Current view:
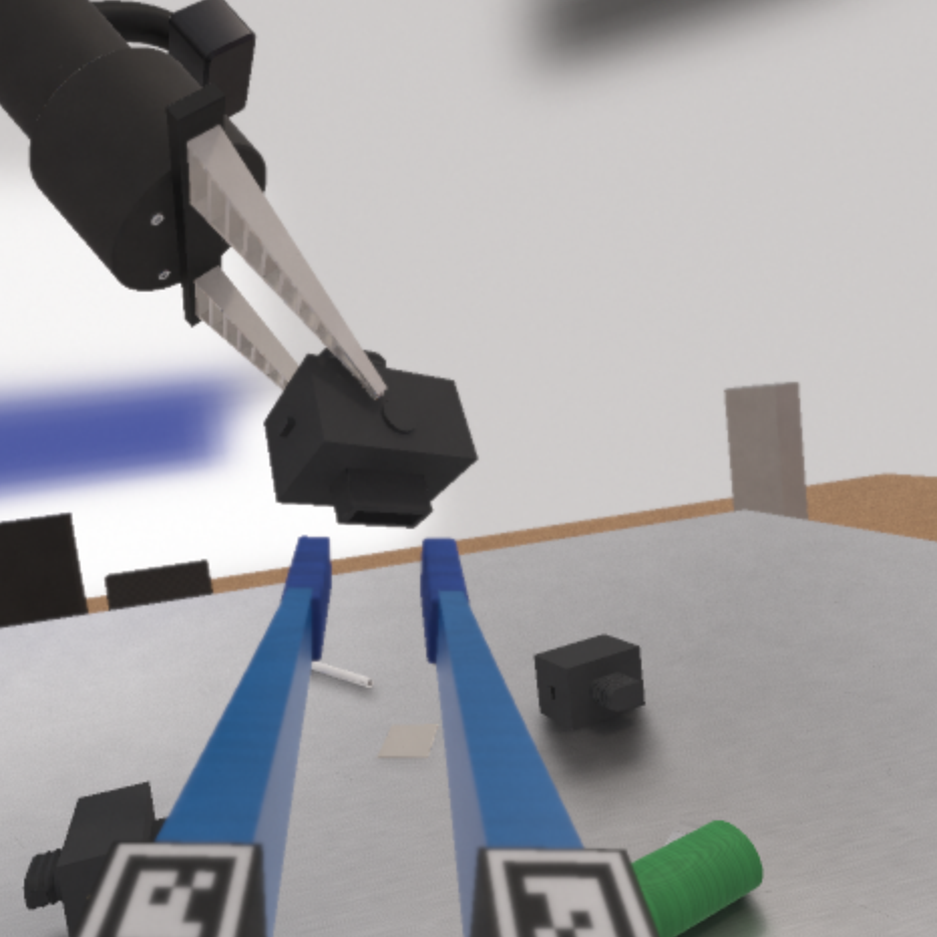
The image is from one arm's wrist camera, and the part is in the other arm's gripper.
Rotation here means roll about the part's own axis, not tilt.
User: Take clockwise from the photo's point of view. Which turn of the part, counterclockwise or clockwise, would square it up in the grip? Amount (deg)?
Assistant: Counterclockwise, 19°
